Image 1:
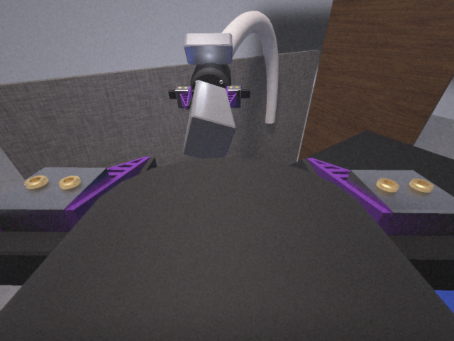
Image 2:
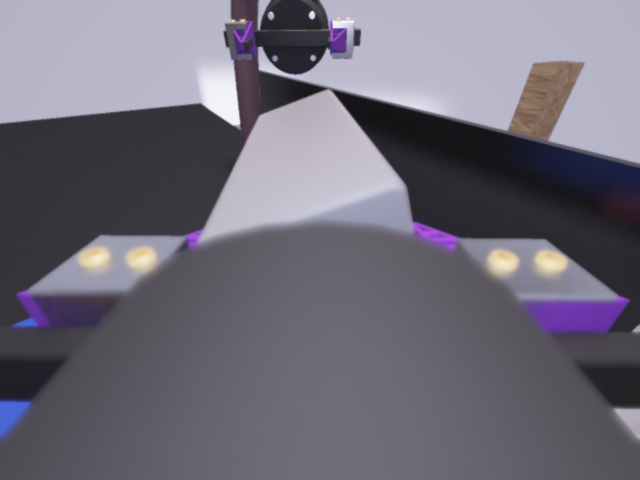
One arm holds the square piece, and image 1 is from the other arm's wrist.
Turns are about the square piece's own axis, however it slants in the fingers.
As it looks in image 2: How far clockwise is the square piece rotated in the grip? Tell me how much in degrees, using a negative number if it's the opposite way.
-19

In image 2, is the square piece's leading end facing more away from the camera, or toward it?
away

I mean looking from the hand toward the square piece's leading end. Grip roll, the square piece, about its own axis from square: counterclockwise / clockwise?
counterclockwise

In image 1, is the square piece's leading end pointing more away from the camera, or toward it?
toward

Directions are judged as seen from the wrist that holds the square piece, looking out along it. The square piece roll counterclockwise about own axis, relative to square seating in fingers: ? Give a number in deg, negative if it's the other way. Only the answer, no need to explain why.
19

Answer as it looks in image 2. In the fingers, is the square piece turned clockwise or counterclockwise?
counterclockwise
